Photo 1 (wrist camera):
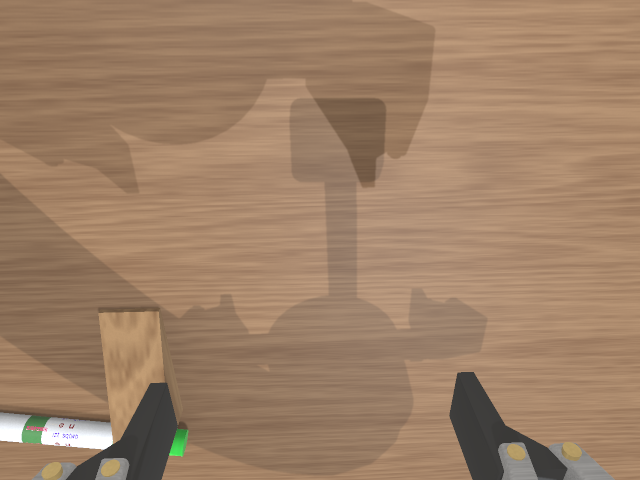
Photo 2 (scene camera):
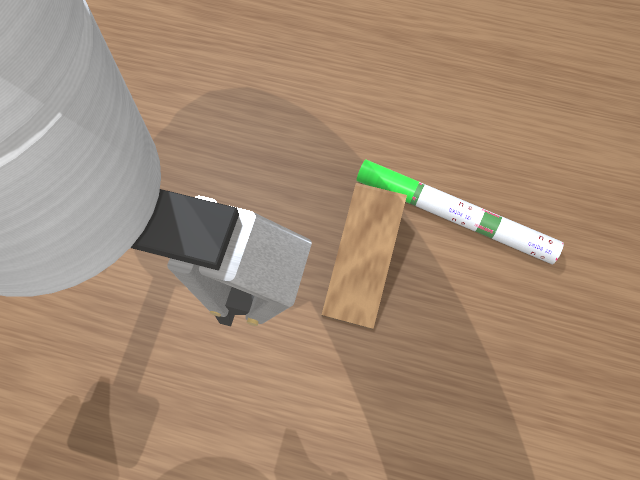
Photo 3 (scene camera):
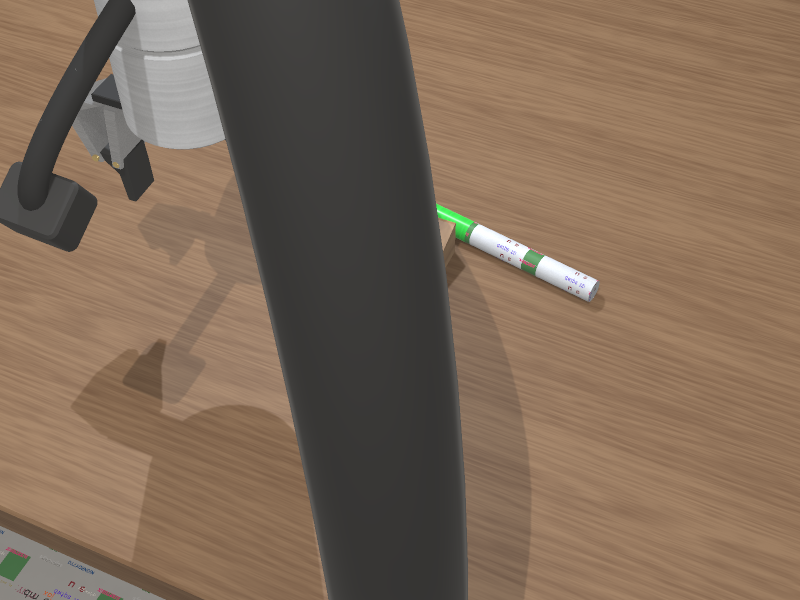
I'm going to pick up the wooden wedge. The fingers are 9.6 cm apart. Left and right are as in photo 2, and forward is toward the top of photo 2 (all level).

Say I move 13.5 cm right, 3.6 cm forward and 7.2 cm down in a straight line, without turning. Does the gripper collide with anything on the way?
No
